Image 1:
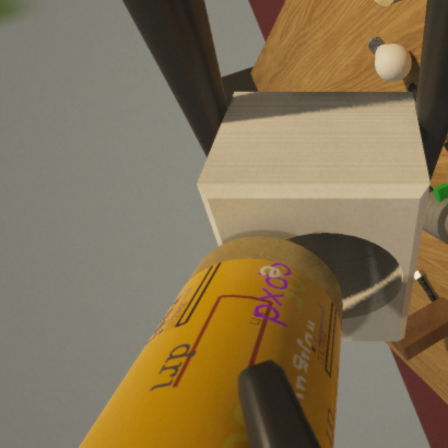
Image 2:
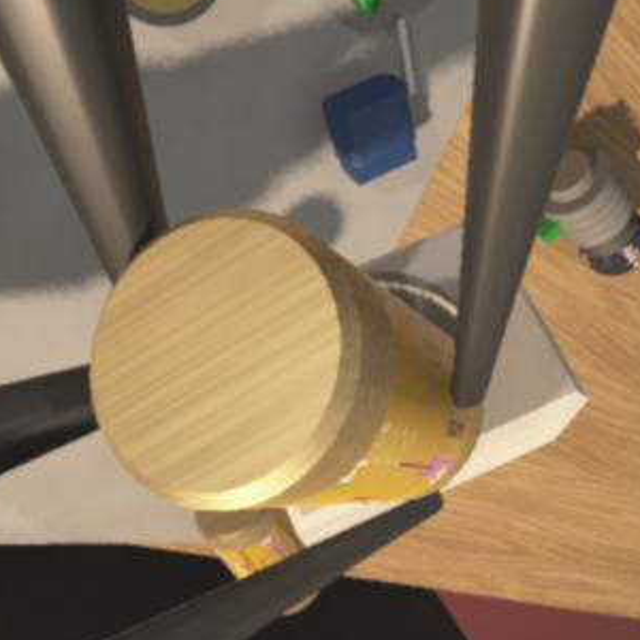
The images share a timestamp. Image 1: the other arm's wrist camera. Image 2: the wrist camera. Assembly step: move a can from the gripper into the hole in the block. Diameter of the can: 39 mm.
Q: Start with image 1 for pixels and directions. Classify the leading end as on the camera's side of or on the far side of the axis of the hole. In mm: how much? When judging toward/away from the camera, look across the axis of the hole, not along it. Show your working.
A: Image 1: leading end at [268, 298], hole at [328, 281]
Image 2: leading end at [396, 409], hole at [387, 353]
Let g be the gap along the axis, d the offset away from image 1's camera, and s the offset to the right in image 1
s ≈ -15.7 mm
In image 1 it looks 4.9 mm out along the axis: 0.83 g + 0.56 d + 0.04 s = 4.9
In image 2 it looks 2.3 mm across the axis (right is positive): 0.95 d - 0.31 s = 2.3
Solving: g = 8.5 mm, d = -2.7 mm
So: 2.7 mm to the camera's side

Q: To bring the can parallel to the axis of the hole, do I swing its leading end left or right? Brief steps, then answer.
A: Leading end at [268, 298]
30 mm back along its center line: [235, 396]
If it were straight, that would be at [246, 426]
The difference has a component of 10.7 px left
At about 5.11 px/mm, that's 10.7 / 5.11 = 2.1 mm
Its rear end leans asin(2.1 / 30) = 4° that way, so its leading end points right
So: Left

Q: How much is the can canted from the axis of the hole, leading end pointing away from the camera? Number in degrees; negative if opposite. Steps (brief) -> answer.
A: If it were straight, the can would be seen about 59° from end-on
It's seen about 39° from end-on
Its rear end leans 59 - 39 = 20° towards the camera, so its leading end points away from the camera
So: 20

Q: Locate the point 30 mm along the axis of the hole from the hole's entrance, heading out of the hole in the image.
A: [323, 392]

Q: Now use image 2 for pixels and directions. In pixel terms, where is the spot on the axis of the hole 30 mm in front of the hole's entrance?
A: [388, 303]

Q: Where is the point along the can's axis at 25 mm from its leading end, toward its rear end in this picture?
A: [357, 397]

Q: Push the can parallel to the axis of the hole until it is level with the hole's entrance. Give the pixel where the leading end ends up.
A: [395, 419]

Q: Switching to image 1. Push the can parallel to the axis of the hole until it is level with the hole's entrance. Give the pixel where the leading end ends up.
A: [272, 270]

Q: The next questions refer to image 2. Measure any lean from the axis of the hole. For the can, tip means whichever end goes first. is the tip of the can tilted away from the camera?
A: yes

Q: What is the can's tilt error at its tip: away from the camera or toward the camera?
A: The tip is off by 11° away from the camera.

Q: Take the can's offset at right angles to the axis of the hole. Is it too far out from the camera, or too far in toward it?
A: Too far in toward the camera, 15.7 mm.

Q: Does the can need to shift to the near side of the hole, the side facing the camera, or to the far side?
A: far
